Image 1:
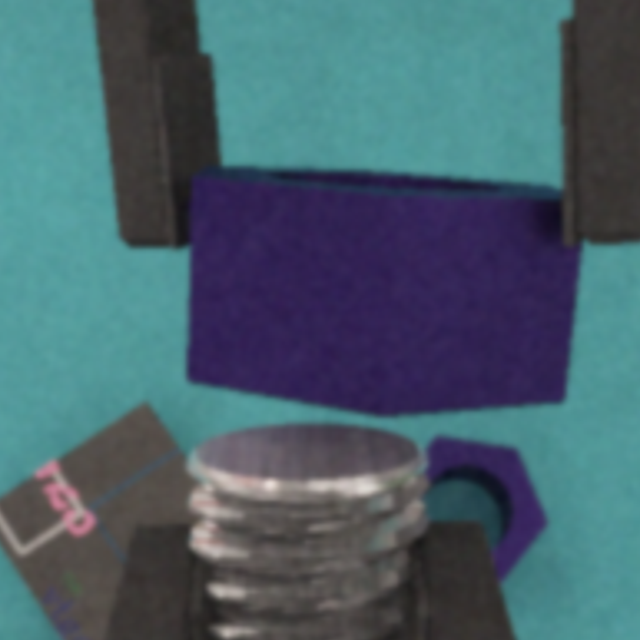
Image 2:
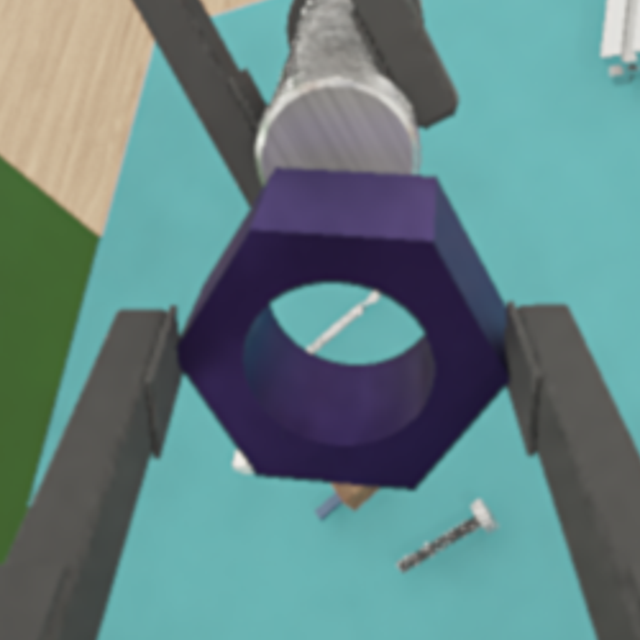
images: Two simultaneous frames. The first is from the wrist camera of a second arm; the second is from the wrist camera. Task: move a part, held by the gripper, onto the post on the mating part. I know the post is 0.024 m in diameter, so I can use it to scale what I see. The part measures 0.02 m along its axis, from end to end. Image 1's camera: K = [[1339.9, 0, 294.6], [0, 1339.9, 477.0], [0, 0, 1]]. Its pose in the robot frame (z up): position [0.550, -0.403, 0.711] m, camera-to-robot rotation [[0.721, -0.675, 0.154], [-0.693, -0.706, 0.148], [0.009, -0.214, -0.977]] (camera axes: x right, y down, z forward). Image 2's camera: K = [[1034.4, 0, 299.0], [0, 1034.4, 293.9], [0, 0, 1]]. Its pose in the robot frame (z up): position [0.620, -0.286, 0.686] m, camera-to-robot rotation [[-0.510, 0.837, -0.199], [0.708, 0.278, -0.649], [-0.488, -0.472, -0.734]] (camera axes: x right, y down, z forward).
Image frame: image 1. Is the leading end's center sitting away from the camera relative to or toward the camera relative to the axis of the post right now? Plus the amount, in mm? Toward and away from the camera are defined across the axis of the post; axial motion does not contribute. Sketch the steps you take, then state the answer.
Image 1: leading end at [370, 372], post at [307, 449]
Image 2: leading end at [352, 292], post at [336, 160]
Let g be the gap along the axis, d the offset away from image 1's camera, and s the offset to the right in image 1
s ≈ 6.5 mm
In image 1 it looks 8.4 mm out along the axis: 0.97 g + 0.26 d - 0.01 s = 8.4
In image 2 it looks 18.6 mm out along the axis: 0.33 g + 0.78 d + 0.54 s = 18.6
Solving: g = 4.0 mm, d = 17.7 mm
Answer: away, 17.7 mm
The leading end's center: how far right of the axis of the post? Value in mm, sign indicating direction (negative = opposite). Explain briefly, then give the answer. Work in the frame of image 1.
Leading end at [370, 372], post at [307, 449]
Gap along the axis ≈ 3.8 mm
Pushed straight on, it lands at [370, 406]
Its miss has a component of 63.0 px right
Scale that way ≈ 9.68 px/mm
Offset = 63.0 / 9.68 = 6.5 mm
Answer: +6.5
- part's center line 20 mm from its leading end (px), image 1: [383, 184]
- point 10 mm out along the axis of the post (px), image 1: [305, 348]
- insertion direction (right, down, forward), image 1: [0.02, 0.96, 0.28]
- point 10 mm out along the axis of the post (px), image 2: [333, 185]
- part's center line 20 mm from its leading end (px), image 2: [337, 366]
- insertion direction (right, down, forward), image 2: [0.08, -0.45, 0.89]
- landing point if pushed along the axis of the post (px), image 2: [352, 280]
